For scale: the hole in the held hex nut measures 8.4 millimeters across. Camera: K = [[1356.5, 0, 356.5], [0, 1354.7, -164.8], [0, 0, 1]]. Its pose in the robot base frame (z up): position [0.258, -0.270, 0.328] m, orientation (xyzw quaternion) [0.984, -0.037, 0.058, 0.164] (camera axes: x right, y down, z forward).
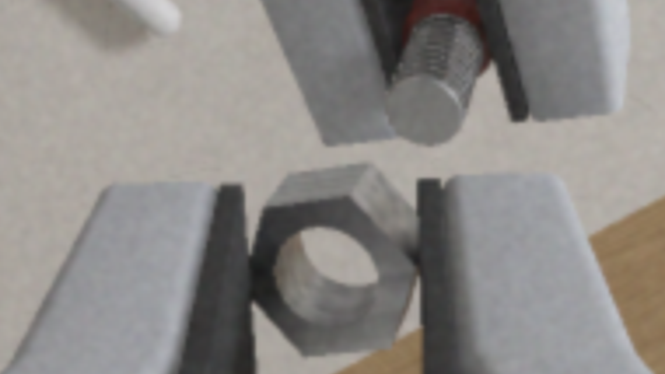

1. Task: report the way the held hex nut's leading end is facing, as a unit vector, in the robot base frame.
[0.37, -0.16, -0.92]
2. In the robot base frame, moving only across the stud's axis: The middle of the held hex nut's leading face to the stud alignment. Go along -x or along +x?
+x
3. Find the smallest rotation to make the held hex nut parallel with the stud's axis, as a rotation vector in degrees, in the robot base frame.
[10, 1, 4]
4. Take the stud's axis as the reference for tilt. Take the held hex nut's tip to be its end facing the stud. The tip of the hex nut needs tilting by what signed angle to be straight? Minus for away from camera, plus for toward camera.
+10°
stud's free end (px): (423, 113)
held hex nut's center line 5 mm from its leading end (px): (332, 267)
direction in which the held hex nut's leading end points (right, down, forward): [0.26, -0.18, 0.95]
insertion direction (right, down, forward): [0.24, -0.35, 0.91]
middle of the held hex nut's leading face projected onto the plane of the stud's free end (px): (399, 109)
